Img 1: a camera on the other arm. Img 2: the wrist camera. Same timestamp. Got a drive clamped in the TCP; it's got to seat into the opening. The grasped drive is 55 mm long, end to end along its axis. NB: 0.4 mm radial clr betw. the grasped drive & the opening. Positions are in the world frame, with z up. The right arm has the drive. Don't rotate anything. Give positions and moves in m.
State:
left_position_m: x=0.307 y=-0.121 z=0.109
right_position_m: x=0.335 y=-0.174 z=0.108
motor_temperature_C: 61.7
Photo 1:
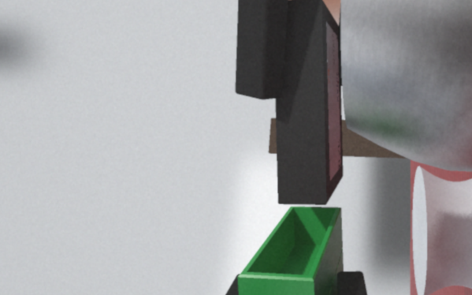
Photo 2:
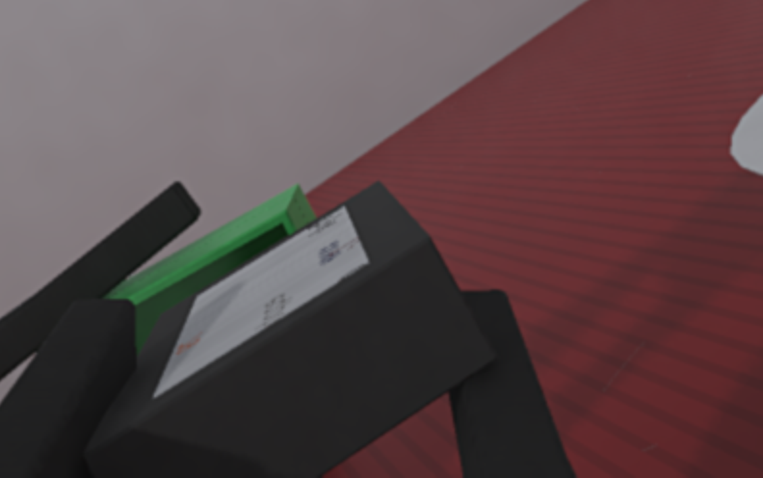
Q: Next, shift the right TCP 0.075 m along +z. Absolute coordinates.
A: x=0.335 y=-0.174 z=0.183
